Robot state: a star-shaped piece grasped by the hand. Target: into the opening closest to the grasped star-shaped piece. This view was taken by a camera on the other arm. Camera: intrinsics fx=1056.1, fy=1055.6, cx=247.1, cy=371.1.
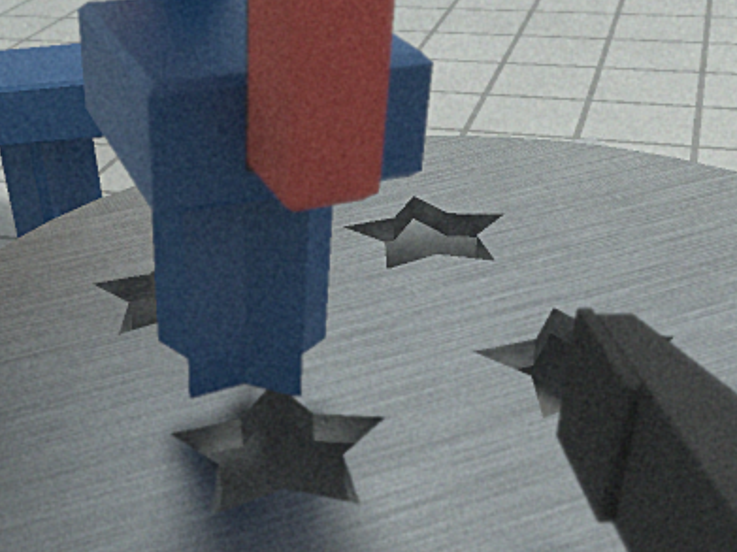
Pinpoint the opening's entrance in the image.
(279, 446)

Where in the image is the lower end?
(242, 359)

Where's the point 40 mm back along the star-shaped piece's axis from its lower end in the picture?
(243, 71)

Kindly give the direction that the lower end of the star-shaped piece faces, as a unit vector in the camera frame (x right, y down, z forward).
[-0.01, 0.82, 0.57]

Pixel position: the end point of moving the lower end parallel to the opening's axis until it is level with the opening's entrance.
(246, 396)

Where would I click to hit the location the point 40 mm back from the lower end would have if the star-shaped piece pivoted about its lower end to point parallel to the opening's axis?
(217, 70)

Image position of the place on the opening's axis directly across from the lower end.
(277, 408)

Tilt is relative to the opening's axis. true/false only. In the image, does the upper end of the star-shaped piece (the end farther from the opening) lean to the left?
false

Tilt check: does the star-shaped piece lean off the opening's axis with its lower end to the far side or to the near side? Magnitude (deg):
far side, 1°

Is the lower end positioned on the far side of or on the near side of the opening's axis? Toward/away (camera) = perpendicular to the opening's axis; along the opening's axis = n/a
far side

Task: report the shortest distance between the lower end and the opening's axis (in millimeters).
13 mm
